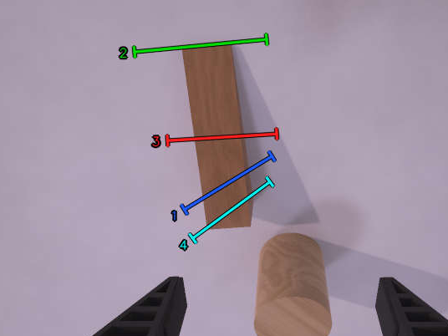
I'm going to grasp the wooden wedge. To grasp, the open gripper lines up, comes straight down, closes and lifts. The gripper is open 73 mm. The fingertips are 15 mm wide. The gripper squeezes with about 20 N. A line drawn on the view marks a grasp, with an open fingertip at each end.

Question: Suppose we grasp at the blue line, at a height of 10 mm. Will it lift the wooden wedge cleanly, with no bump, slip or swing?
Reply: Yes
